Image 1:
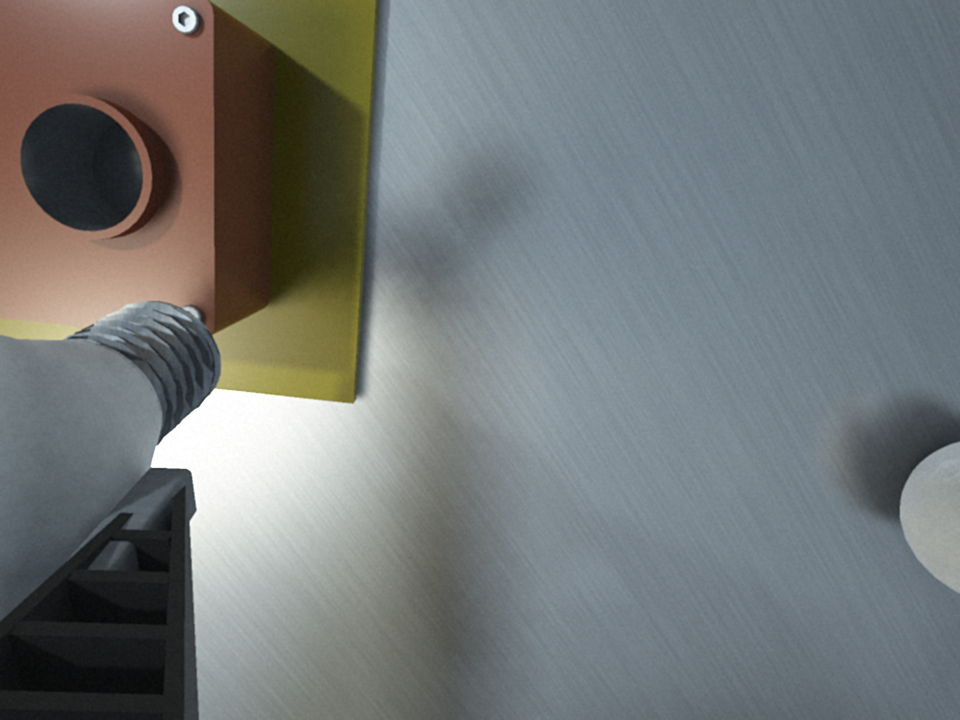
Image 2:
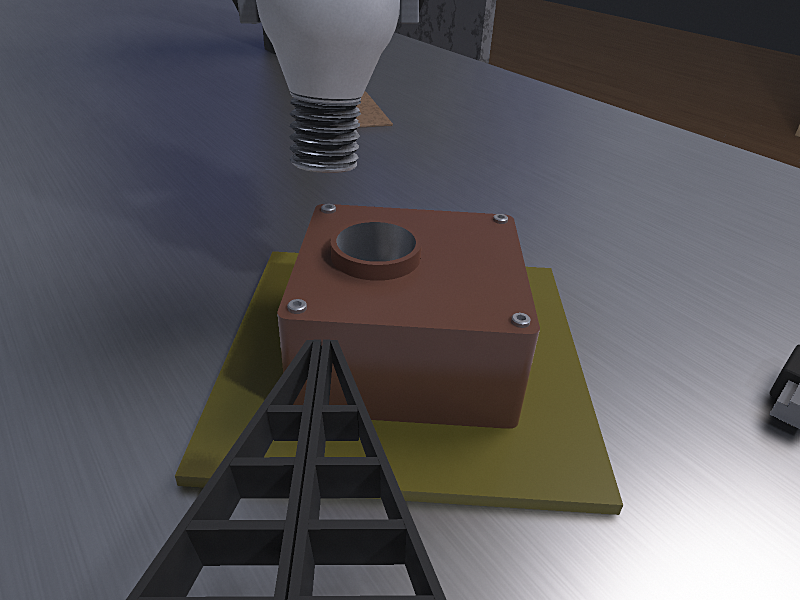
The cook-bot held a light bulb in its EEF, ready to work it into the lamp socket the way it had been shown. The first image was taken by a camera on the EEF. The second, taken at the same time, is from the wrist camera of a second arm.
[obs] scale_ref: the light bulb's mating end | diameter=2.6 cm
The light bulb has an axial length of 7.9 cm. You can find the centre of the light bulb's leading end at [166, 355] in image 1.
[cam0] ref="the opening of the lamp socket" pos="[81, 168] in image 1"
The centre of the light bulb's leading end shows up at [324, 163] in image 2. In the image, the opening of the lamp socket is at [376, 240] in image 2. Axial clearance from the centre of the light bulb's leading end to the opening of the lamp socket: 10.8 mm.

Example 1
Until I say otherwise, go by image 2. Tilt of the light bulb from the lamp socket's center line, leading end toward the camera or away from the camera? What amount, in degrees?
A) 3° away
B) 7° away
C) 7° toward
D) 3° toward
C
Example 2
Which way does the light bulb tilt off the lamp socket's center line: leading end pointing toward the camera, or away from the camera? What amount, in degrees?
toward, 7°
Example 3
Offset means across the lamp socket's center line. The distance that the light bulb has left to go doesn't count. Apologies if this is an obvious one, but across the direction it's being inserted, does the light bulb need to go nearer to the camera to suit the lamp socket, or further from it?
nearer
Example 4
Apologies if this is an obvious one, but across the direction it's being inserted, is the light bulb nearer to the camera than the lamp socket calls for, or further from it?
further
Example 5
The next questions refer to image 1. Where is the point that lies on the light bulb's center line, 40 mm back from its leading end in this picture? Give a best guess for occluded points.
[33, 447]
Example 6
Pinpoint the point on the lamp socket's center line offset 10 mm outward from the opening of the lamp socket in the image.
[51, 167]
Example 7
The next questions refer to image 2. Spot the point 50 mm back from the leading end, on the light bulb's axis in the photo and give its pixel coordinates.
[328, 18]
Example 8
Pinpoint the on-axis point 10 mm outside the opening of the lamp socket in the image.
[376, 214]
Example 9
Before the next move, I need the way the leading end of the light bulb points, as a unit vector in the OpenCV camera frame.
[-0.09, 0.88, 0.47]
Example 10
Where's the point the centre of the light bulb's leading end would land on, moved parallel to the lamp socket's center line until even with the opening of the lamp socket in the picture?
[324, 190]
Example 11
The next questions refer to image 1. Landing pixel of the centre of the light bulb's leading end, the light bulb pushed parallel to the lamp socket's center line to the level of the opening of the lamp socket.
[189, 343]
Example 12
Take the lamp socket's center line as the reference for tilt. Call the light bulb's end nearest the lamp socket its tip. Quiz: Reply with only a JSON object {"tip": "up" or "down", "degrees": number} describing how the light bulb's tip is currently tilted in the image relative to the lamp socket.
{"tip": "up", "degrees": 7}
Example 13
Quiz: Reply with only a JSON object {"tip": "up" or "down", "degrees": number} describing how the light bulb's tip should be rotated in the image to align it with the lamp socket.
{"tip": "down", "degrees": 7}
